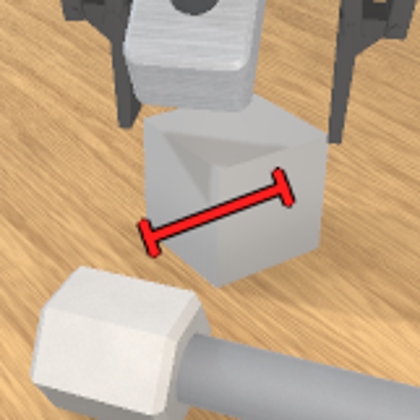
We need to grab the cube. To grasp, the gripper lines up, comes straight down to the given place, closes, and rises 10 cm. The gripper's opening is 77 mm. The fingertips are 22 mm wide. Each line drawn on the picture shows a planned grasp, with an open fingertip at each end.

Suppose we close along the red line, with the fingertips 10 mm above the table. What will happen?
It's held firmly, and lifts cleanly.
